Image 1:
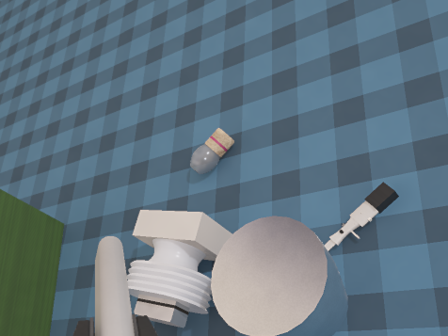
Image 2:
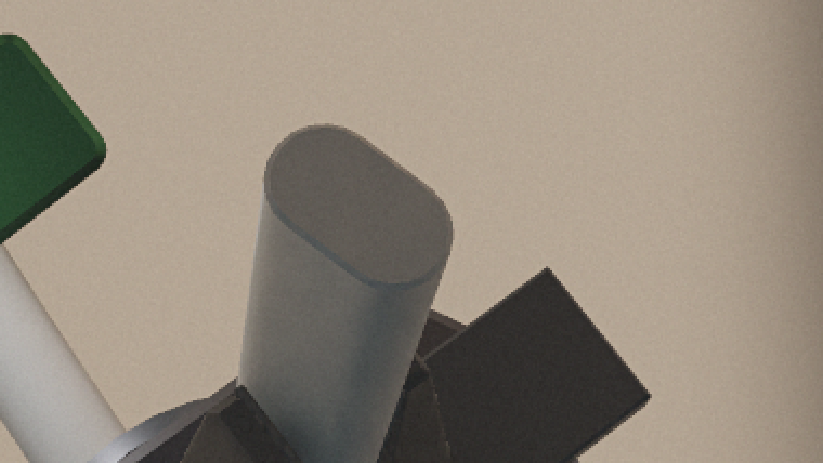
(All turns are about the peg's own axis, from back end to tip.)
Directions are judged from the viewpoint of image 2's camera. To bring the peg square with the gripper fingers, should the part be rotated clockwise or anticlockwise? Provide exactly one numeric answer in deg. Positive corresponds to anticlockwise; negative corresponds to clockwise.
-15.1
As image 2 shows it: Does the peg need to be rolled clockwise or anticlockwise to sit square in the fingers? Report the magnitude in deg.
clockwise, 15.1°
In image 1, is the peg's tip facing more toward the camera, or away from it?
away
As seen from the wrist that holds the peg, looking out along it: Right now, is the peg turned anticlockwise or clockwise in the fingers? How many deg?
clockwise, 15.1°
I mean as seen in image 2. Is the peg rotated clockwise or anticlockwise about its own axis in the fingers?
anticlockwise
